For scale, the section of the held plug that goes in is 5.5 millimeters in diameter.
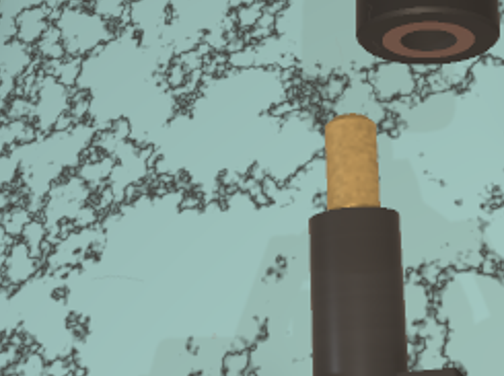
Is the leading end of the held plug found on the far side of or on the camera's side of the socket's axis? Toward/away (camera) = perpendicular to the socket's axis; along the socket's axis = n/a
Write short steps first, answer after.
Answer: Tip at (350, 119), socket at (428, 40)
Gap along the axis ≈ 4.0 mm
Pushed straight in, it lands at (350, 84)
Its miss has a component of 43.6 px away from the camera
Scale that way ≈ 3.48 px/mm
Offset = 43.6 / 3.48 = 12.5 mm
=> far side
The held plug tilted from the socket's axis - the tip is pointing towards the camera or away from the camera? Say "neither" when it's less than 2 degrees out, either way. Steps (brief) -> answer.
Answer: If it were straight, the held plug would be seen about 71° from end-on
It's seen about 71° from end-on
Its rear end leans 71 - 71 = 0°
=> neither
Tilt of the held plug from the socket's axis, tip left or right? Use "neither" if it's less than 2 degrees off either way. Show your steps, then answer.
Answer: Tip at (350, 119)
20 mm back along its center line: (358, 304)
If it were straight, that would be at (348, 305)
The difference has a component of 9.4 px right
At about 9.93 px/mm, that's 9.4 / 9.93 = 0.9 mm
Its rear end leans asin(0.9 / 20) = 3° that way, so its tip points left
=> left
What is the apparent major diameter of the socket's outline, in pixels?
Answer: 57
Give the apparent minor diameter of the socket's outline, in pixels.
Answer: 22
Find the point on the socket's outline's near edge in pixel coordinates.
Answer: (429, 28)
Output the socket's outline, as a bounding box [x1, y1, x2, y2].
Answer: [399, 28, 457, 51]
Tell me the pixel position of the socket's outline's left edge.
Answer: (399, 40)
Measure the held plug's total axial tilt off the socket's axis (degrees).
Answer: 3
